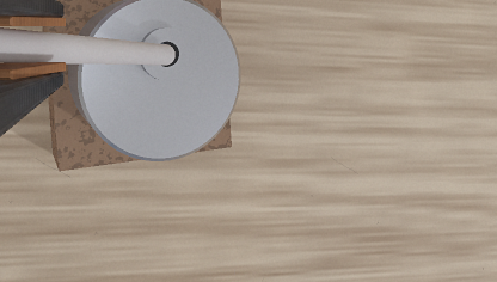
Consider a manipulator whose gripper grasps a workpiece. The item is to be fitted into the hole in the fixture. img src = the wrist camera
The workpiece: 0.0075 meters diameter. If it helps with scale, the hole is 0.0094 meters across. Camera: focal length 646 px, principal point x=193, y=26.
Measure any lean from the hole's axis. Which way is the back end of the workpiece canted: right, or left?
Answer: It's canted left.

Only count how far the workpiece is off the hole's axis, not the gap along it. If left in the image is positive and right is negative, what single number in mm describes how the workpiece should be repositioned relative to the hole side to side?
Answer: -1.4 mm

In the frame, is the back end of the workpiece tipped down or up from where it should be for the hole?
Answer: up
